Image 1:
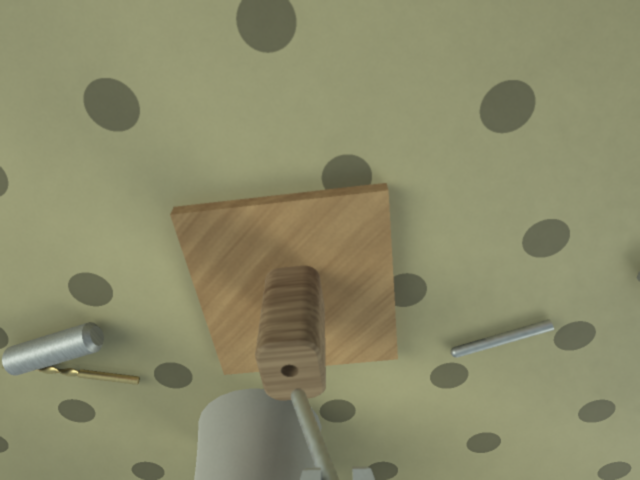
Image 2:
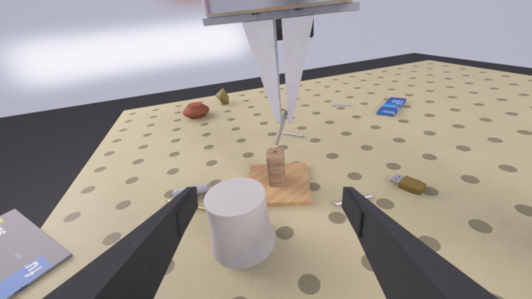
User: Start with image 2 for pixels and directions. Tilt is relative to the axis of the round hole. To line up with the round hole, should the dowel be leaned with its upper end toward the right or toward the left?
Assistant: Its upper end should be leaned toward the left.
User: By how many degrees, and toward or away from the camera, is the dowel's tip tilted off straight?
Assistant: 3 degrees, away from the camera.
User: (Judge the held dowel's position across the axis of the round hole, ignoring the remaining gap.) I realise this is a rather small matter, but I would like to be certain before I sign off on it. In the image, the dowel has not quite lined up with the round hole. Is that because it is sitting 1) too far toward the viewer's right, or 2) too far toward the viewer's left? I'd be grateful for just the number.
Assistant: 1
